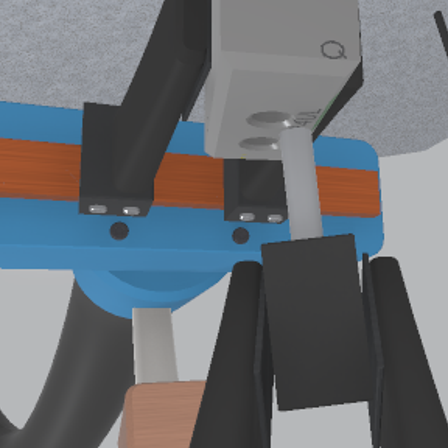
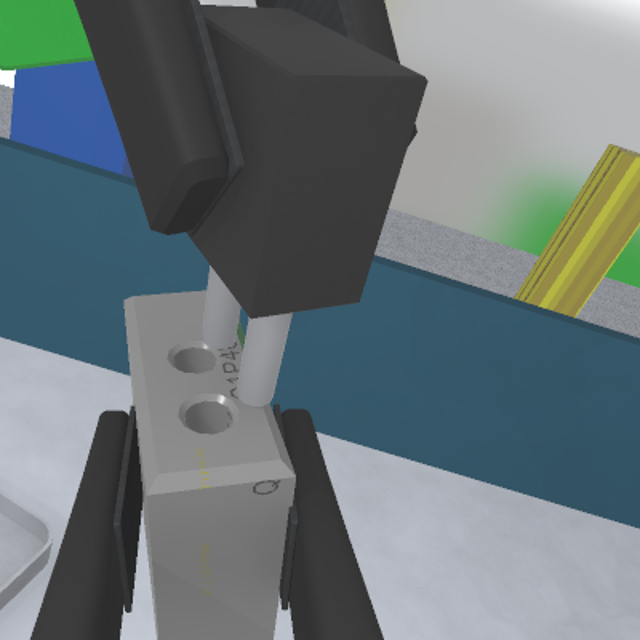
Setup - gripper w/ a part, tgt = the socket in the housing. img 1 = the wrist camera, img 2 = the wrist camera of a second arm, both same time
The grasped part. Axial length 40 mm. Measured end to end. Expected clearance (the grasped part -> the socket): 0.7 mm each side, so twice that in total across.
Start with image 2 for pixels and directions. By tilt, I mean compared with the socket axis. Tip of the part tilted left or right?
Left

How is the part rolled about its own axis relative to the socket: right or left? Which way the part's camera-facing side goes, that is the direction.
right

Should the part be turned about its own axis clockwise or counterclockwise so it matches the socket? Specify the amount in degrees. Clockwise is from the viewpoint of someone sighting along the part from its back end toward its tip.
12.8 deg clockwise

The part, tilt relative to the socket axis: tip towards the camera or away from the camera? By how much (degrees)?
0.9 deg away

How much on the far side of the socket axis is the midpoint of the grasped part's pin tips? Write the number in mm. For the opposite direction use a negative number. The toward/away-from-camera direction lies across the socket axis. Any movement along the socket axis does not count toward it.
1.9

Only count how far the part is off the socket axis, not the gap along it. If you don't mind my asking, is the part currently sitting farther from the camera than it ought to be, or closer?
farther

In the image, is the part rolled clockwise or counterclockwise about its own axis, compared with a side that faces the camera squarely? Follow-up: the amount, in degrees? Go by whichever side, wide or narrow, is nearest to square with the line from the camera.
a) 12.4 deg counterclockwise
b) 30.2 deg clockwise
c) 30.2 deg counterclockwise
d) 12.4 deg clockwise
c

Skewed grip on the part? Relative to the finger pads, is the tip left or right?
left

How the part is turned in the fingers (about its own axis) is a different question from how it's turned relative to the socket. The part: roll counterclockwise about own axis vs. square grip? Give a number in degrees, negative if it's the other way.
-0.1
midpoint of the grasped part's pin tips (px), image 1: (296, 142)
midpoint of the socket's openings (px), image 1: (265, 132)
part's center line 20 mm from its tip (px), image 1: (310, 265)
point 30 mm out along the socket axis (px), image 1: (269, 320)
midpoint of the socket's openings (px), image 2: (201, 383)
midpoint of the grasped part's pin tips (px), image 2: (235, 365)
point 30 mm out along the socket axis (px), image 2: (201, 158)
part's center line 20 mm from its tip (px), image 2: (259, 228)
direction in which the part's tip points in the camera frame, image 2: [-0.11, 0.76, 0.65]
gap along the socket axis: 1.7 mm
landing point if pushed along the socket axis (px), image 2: (235, 374)
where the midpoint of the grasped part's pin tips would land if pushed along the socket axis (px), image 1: (296, 132)
